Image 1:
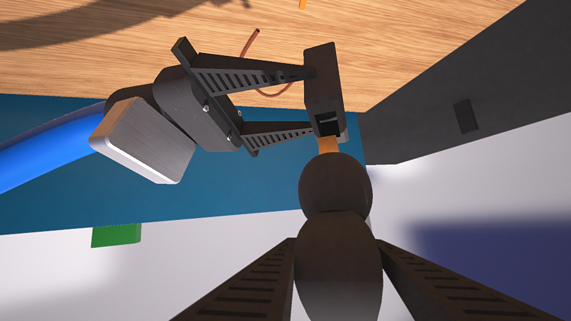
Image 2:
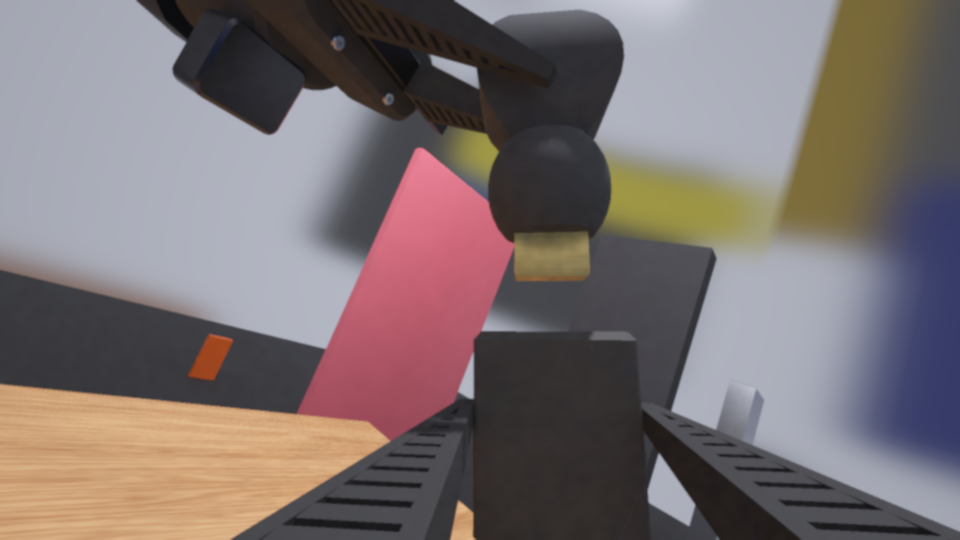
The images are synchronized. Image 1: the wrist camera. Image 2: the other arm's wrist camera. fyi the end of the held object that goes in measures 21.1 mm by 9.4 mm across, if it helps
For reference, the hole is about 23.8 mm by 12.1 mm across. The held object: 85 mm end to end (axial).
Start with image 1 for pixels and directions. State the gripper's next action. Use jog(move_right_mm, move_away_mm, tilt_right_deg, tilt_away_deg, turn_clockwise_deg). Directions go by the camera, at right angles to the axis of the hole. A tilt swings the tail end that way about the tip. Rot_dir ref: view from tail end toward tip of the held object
jog(0.0, 0.1, 0, 0, 0)
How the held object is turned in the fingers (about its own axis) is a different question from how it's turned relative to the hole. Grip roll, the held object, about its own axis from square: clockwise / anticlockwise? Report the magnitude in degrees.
Anticlockwise, 12.6°
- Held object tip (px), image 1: [329, 147]
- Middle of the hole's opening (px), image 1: [328, 126]
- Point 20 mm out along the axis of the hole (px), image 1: [330, 153]
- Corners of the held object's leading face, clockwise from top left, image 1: [318, 137], [335, 134], [339, 155], [324, 157]
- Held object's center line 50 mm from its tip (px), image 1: [338, 237]
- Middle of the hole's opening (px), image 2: [552, 331]
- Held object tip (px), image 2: [550, 278]
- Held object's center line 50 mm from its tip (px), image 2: [545, 124]
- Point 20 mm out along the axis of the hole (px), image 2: [550, 263]
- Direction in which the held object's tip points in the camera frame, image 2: [-0.01, 0.98, -0.19]
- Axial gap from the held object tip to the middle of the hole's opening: 15.5 mm
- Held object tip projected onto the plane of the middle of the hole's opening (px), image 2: [552, 331]
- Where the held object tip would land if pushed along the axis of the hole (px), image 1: [328, 126]
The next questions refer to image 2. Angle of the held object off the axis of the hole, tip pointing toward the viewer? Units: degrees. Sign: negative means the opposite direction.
0.3
